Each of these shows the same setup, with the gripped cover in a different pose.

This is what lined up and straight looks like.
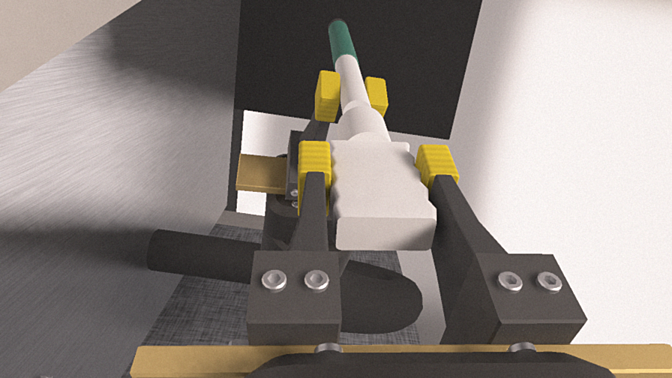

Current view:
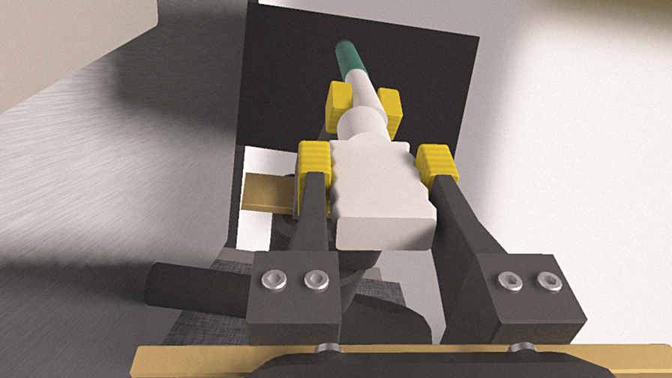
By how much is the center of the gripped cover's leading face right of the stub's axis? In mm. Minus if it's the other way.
-5.0
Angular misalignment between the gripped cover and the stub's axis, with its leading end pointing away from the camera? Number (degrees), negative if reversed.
-4
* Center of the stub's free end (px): (372, 121)
